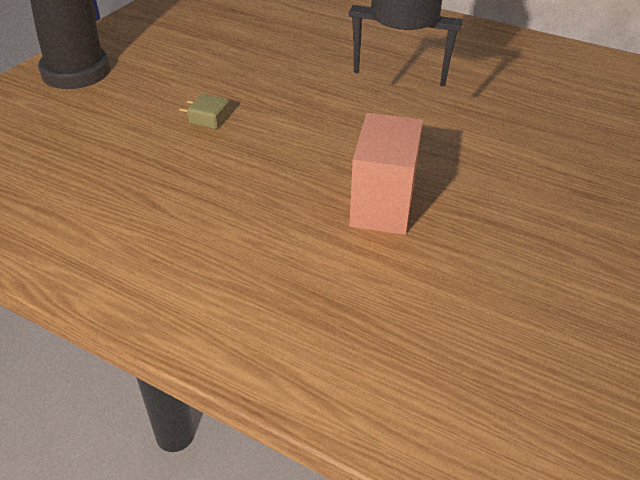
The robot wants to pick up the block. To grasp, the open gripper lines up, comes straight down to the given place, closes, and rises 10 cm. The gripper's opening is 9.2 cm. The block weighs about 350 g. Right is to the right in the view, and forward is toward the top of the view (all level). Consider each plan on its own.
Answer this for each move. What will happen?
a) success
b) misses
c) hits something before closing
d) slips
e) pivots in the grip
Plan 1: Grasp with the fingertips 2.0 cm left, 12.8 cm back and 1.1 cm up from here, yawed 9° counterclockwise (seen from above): b
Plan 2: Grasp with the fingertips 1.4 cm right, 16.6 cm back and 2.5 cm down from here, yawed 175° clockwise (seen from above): c
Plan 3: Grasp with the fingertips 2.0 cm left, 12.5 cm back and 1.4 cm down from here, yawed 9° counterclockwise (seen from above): a
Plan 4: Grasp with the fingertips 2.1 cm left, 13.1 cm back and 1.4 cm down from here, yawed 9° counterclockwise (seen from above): a
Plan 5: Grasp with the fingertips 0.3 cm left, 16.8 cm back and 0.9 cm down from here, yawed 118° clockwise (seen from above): d
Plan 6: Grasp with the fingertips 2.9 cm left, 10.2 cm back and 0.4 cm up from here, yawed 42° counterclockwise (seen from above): d
